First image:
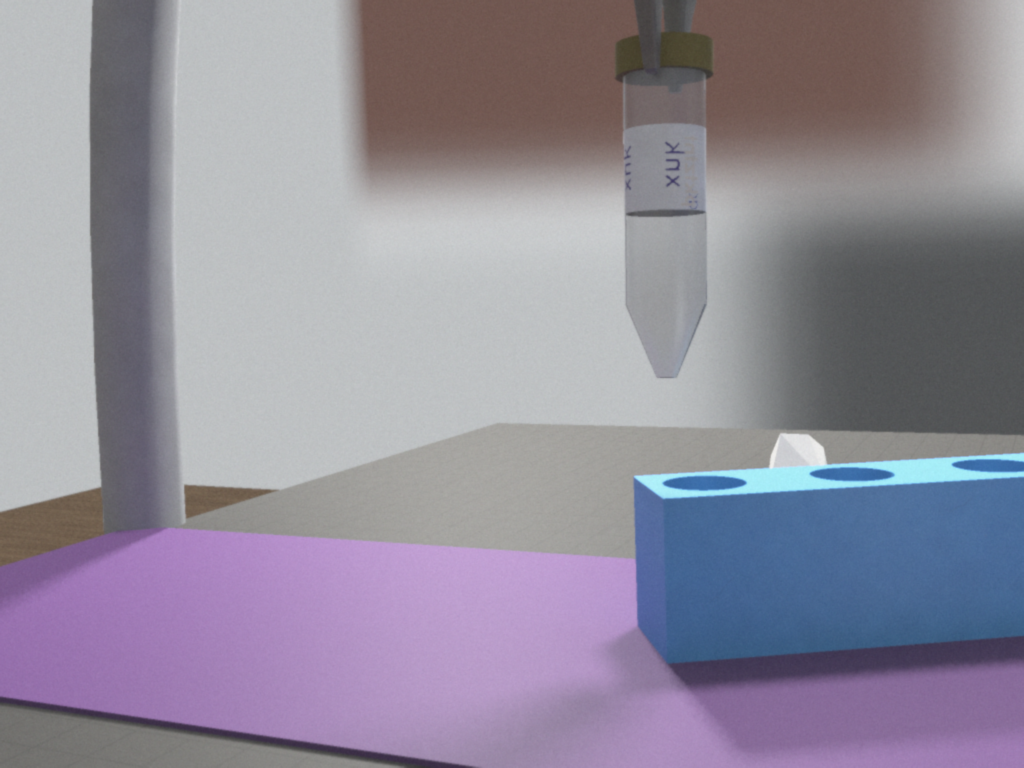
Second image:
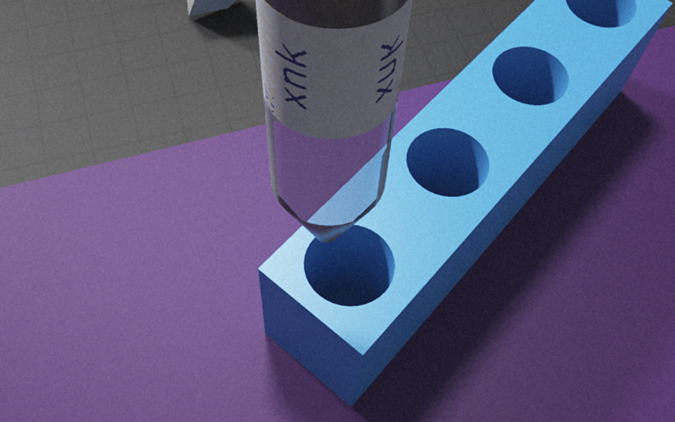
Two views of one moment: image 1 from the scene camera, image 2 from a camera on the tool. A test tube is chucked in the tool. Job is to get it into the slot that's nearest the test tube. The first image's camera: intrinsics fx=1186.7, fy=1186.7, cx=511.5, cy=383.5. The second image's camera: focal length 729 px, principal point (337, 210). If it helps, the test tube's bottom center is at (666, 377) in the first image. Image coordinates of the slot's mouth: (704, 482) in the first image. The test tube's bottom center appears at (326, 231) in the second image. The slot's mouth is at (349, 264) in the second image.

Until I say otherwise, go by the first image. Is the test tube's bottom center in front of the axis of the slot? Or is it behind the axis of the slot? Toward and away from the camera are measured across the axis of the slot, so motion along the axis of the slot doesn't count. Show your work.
The first image: bottom at (666, 377), slot at (704, 482)
The second image: bottom at (326, 231), slot at (349, 264)
Let g be the gap along the axis, d the offset away from the first image's camera, and s the offset to the right in the first image
s ≈ -11.5 mm
In the first image it looks 34.3 mm out along the axis: 0.98 g + 0.18 d = 34.3
In the second image it looks -6.9 mm across the axis (right is positive): -0.66 d + 0.75 s = -6.9
Solving: g = 35.5 mm, d = -2.6 mm
So: in front
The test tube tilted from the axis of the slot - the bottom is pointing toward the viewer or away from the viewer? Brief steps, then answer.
If it were straight, the test tube would be seen about 85° from end-on
It's seen about 87° from end-on
Its rear end leans 87 - 85 = 2° away from the viewer, so its bottom points toward the viewer
So: toward
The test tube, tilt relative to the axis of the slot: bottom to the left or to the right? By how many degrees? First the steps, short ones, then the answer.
Bottom at (666, 377)
50 mm back along its center line: (665, 223)
If it were straight, that would be at (662, 222)
The difference has a component of 2.2 px to the right
At about 3.13 px/mm, that's 2.2 / 3.13 = 0.7 mm
Its rear end leans asin(0.7 / 50) = 1° that way, so its bottom points to the left
So: left, 1°
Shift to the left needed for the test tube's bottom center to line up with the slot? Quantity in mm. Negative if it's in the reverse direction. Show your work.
Bottom at (666, 377), slot at (704, 482)
Gap along the axis ≈ 35.4 mm
Pushed straight in, it lands at (669, 484)
Its miss has a component of 35.2 px to the left
Scale that way ≈ 3.07 px/mm
Offset = 35.2 / 3.07 = 11.5 mm
So: -11.5
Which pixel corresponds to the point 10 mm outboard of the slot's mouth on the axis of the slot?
(703, 452)
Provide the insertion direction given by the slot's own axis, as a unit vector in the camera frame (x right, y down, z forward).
[0.04, 0.99, 0.10]
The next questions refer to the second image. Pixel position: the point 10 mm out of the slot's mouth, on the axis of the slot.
(351, 248)
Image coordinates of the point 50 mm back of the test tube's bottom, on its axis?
(330, 97)
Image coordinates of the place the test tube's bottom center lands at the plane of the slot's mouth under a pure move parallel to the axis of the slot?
(322, 289)
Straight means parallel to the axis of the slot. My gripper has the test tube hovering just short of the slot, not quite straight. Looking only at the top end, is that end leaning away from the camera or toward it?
Away from the camera.
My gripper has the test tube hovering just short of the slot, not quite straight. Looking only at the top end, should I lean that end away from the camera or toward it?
Toward the camera.
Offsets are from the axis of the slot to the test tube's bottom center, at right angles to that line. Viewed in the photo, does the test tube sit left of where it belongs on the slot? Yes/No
Yes
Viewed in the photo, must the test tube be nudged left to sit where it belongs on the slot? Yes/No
No
